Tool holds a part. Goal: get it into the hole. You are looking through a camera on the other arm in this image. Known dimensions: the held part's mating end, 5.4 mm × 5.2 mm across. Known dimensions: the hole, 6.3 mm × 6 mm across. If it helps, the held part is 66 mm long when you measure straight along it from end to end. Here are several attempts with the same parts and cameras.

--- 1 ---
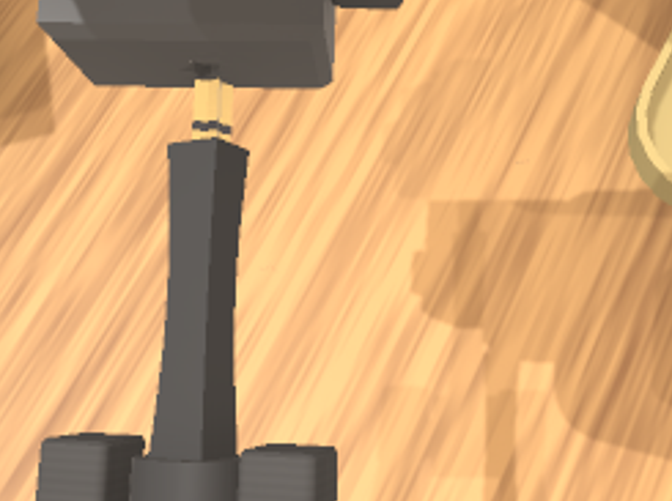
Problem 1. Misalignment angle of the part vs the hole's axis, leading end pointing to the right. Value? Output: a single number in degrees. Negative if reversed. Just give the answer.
-1

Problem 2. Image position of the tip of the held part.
(212, 84)

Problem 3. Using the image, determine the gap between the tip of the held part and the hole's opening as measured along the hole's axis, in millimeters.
0

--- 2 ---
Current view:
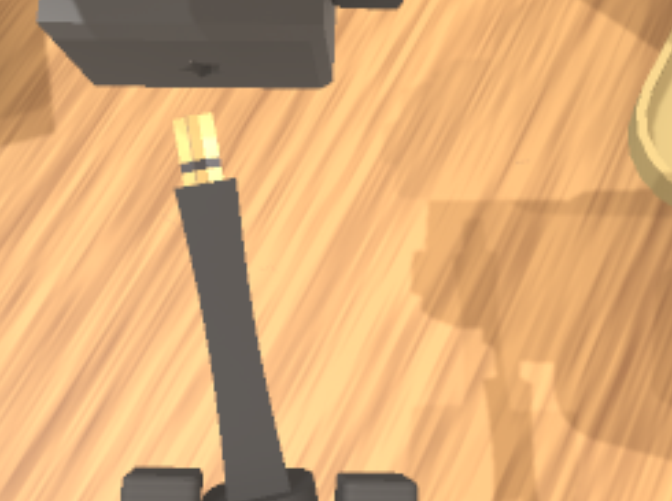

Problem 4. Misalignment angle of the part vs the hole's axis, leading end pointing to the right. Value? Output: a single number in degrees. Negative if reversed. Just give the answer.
-14

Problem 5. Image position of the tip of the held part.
(194, 116)

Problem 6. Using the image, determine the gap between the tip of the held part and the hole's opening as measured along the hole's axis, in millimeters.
6

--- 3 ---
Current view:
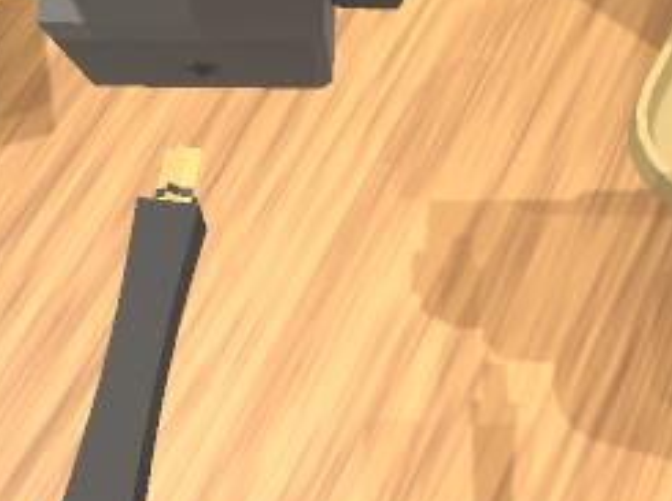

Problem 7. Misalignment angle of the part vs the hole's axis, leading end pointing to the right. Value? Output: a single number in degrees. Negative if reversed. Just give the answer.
7

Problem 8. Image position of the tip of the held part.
(187, 152)

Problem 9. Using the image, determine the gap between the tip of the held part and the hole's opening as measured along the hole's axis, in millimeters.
10
